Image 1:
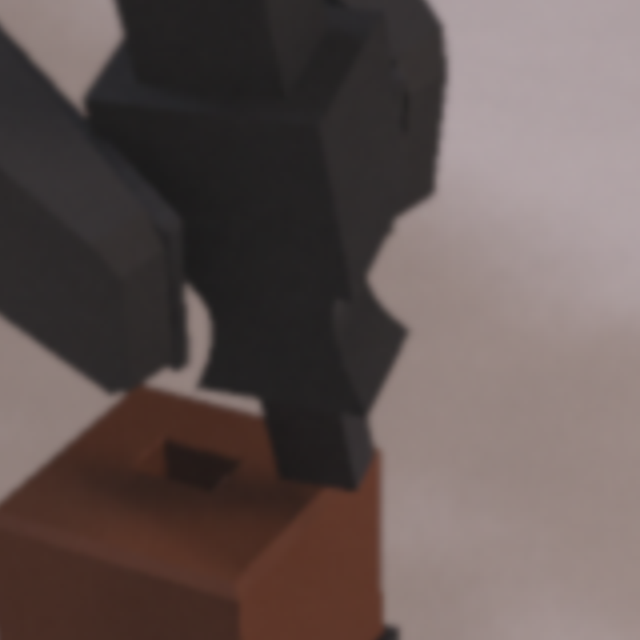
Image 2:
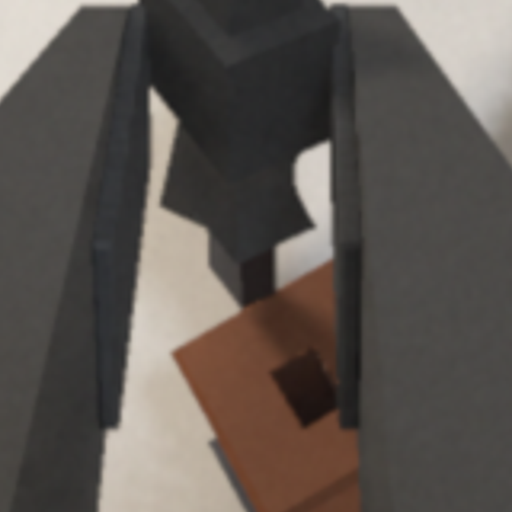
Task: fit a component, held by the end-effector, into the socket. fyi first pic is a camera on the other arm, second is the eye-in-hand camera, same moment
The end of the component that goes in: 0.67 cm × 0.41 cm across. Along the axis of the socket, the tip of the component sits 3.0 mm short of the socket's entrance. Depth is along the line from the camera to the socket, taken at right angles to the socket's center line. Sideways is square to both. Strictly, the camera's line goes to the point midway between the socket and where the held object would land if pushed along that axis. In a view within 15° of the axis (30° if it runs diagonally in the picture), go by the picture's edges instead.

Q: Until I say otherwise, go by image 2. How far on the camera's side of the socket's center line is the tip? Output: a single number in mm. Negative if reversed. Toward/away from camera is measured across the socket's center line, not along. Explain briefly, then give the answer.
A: Image 2: tip at [242, 281], socket at [308, 387]
Image 1: tip at [327, 468], socket at [186, 463]
Let g be the gap along the axis, d the offset away from image 2's camera, and s the offset to the right in image 2
s ≈ -1.4 mm
In image 2 it looks 12.3 mm out along the axis: 0.56 g + 0.83 d = 12.3
In image 1 it looks -1.1 mm out along the axis: 0.84 g - 0.33 d - 0.42 s = -1.1
Solving: g = 3.0 mm, d = 12.8 mm
Answer: -12.8
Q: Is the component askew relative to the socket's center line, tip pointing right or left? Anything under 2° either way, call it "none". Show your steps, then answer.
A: Tip at [242, 281]
30 mm back along its center line: [237, 64]
If it were straight, that would be at [153, 100]
The difference has a component of 91.5 px right
At about 10.92 px/mm, that's 91.5 / 10.92 = 8.4 mm
Its rear end leans asin(8.4 / 30) = 16° that way, so its tip points left
Answer: left
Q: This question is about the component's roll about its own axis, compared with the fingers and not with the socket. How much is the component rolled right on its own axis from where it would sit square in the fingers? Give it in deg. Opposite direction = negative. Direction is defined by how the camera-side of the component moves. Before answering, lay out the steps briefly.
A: Across its tip, its midline runs from [224, 289] to [259, 273]
Square in the fingers, that would run from [222, 281] to [262, 281]
So it's rolled about 31° right
Answer: 31
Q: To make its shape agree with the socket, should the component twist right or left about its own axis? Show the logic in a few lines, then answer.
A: Across its tip, its midline runs from [224, 289] to [259, 273]
Matched to the socket, that would run from [223, 288] to [260, 275]
So it's rolled about 6° right
Answer: left
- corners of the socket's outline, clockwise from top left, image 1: [130, 467], [163, 438], [242, 459], [211, 490]
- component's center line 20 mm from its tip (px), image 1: [284, 278]
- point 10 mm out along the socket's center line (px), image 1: [179, 356]
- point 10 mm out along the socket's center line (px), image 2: [282, 332]
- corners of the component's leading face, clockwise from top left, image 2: [208, 268], [242, 252], [276, 295], [241, 311]
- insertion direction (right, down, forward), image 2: [0.25, 0.68, 0.69]
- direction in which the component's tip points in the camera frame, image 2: [0.00, 0.78, 0.63]
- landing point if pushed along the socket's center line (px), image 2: [250, 297]
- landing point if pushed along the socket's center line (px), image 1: [328, 500]
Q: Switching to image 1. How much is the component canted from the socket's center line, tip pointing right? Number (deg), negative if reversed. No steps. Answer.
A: 9
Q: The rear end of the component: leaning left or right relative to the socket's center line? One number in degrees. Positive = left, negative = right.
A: 9
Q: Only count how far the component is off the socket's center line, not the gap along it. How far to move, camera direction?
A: 6.3 mm away from the camera.
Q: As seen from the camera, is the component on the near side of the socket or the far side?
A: near
